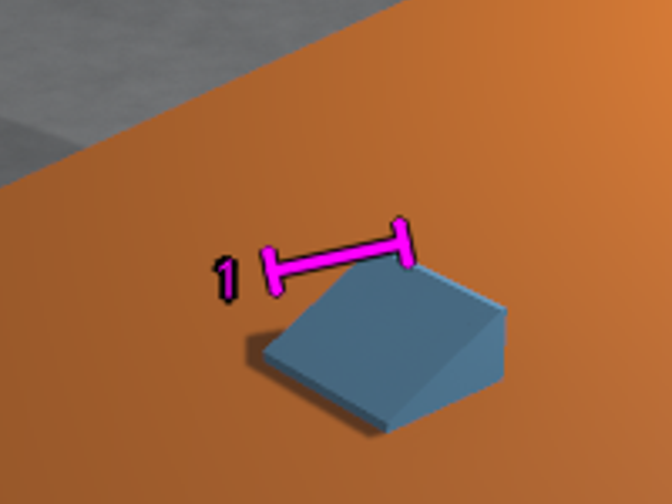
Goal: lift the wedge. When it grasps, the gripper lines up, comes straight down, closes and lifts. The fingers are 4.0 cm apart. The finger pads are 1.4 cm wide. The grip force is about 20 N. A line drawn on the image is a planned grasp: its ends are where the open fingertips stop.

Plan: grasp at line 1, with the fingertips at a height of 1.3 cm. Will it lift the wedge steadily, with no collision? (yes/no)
no
